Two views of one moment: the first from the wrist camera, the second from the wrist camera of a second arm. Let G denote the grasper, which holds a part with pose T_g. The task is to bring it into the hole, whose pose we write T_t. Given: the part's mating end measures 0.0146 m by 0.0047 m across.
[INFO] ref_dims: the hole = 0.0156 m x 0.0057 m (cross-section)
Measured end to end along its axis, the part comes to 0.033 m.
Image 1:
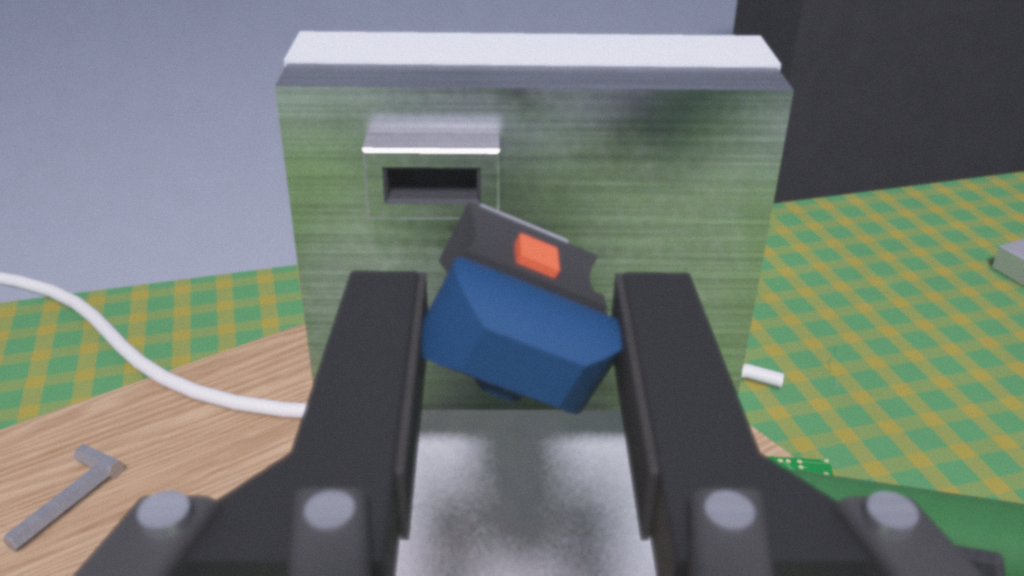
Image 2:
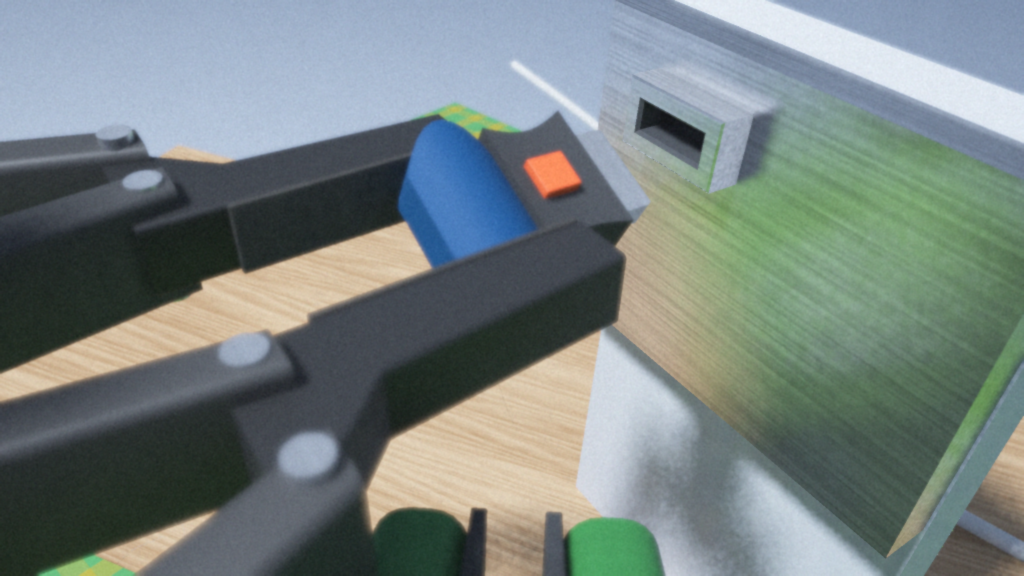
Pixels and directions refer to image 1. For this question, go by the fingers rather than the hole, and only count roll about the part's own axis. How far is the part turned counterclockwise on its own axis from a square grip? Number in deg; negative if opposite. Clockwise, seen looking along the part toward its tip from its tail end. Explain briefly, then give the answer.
Across its tip, its midline runs from (475, 215) to (558, 249)
Square in the fingers, that would run from (471, 232) to (563, 233)
So it's rolled about 25° clockwise
So: -25
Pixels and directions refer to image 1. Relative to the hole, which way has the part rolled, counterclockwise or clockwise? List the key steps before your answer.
Across its tip, its midline runs from (475, 215) to (558, 249)
Matched to the hole, that would run from (471, 232) to (563, 233)
So it's rolled about 25° clockwise
So: clockwise
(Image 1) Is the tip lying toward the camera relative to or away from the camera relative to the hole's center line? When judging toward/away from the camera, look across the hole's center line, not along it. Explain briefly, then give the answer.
Image 1: tip at (517, 233), hole at (432, 185)
Image 2: tip at (619, 174), hole at (668, 132)
Let g be the gap along the axis, d the offset away from image 1's camera, and s the offset to the right in image 1
s ≈ 14.2 mm
In image 1 it looks 5.2 mm out along the axis: 0.45 g + 0.89 d - 0.08 s = 5.2
In image 2 it looks 8.4 mm out along the axis: 0.74 g + 0.4 d - 0.54 s = 8.4
Solving: g = 24.6 mm, d = -5.3 mm
So: toward
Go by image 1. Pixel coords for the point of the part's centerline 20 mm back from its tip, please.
(520, 307)
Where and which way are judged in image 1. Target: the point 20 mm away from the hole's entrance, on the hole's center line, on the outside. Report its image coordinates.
(424, 243)
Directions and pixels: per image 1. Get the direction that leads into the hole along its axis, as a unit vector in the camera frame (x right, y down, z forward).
[-0.01, -0.54, 0.84]
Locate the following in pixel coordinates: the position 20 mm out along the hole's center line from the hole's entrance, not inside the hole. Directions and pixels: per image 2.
(581, 156)
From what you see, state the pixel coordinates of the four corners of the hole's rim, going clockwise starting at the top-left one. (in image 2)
(641, 101), (702, 135), (695, 165), (637, 130)
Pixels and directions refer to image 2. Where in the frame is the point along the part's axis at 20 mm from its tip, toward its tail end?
(509, 207)
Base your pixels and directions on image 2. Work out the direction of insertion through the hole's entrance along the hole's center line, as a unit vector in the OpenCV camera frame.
[0.83, -0.29, 0.48]
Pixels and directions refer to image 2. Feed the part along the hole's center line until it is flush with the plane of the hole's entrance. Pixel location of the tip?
(733, 141)
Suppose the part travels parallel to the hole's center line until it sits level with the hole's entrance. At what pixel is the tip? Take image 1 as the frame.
(515, 162)
